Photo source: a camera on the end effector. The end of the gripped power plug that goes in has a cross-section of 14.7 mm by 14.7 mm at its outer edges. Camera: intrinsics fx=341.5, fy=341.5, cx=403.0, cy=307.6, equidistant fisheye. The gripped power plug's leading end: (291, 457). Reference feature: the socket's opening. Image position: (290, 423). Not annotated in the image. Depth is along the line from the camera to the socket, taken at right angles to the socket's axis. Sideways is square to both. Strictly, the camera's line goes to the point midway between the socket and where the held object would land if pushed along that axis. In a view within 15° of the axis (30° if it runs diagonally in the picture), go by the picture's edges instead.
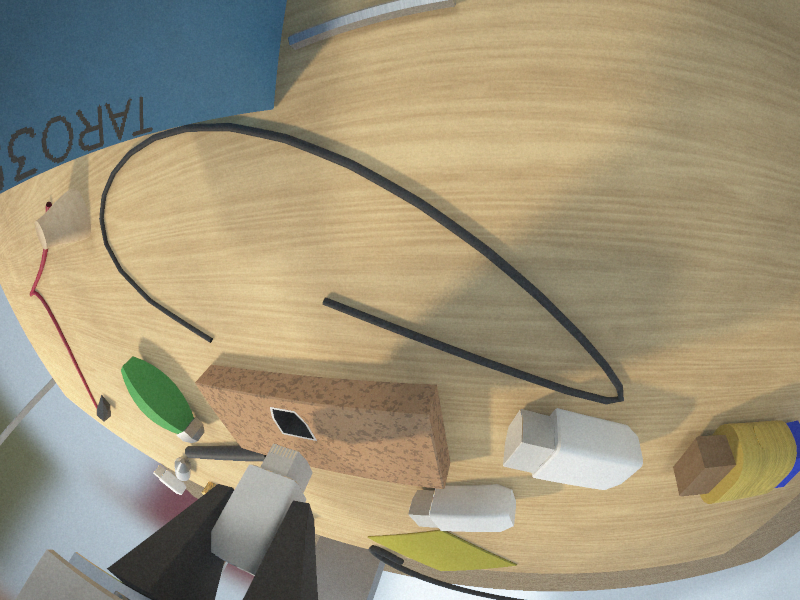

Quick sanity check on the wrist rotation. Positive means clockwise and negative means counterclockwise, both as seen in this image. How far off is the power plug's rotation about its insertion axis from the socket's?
11°
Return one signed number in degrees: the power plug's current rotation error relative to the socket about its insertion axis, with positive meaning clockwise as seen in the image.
11
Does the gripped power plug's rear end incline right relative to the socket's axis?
Yes
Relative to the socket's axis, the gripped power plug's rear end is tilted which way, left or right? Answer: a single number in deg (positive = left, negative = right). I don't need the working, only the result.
-2
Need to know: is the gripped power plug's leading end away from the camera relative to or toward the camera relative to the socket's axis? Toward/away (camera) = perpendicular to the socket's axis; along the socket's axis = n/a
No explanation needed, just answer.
Away
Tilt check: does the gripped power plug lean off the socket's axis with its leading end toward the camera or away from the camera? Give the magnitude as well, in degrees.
0 deg
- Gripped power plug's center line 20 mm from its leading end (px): (268, 502)
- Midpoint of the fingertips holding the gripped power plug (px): (265, 501)
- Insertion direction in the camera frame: [0.26, -0.54, 0.80]
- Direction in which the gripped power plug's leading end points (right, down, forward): [0.24, -0.56, 0.80]
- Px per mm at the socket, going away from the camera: 1.2
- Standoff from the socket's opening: 11 mm
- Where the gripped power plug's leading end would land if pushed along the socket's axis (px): (304, 434)
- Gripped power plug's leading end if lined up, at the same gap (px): (276, 446)
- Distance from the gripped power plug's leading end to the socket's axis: 7 mm
